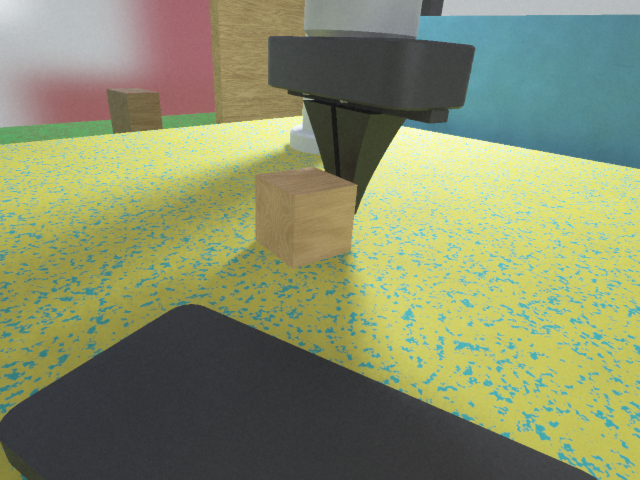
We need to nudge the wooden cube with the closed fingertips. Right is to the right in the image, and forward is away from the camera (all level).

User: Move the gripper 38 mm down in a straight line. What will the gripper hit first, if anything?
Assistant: The table
